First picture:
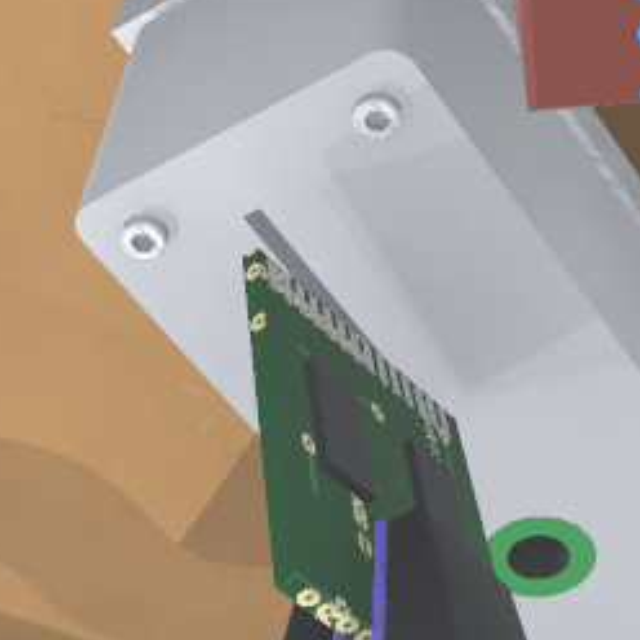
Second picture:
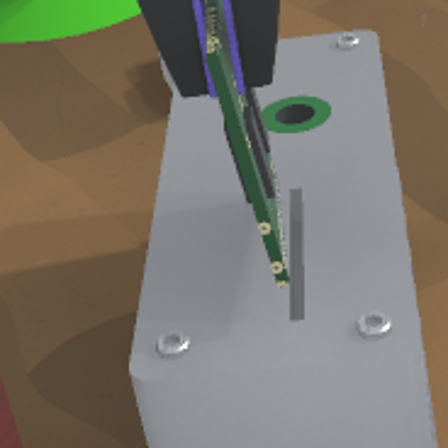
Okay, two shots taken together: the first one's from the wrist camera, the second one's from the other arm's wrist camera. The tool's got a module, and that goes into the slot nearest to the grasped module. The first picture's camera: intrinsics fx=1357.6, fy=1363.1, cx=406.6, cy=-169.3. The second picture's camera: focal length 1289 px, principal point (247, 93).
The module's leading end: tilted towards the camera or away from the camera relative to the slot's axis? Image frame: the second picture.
Towards
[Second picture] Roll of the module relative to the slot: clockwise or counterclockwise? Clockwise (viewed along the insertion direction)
Counterclockwise
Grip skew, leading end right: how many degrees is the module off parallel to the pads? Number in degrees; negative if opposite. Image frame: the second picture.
7
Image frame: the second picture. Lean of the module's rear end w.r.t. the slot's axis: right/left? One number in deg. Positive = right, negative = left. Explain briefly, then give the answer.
Leading end at (278, 230)
30 mm back along its center line: (215, 31)
If it were straight, that would be at (246, 35)
The difference has a component of 30.2 px left
At about 7.89 px/mm, that's 30.2 / 7.89 = 3.8 mm
Its rear end leans asin(3.8 / 30) = 7° that way, so its leading end points right
Answer: -7
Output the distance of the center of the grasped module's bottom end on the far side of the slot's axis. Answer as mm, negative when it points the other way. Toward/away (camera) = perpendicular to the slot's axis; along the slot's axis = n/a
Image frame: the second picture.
-0.6
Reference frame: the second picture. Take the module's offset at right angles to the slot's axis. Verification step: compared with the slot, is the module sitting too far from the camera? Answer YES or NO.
NO
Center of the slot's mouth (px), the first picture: (343, 322)
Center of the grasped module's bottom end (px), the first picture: (354, 340)
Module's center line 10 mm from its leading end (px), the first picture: (370, 428)
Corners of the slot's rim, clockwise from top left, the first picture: (242, 217), (259, 208), (436, 420), (419, 428)
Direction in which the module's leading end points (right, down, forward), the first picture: [-0.18, -0.42, 0.89]
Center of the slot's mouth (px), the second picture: (296, 249)
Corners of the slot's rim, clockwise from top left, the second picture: (289, 189), (302, 187), (304, 319), (289, 321)
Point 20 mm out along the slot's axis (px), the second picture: (277, 126)
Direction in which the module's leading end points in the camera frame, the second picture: [0.28, 0.89, 0.35]
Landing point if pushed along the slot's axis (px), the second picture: (282, 254)
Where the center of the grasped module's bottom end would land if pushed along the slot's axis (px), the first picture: (355, 308)
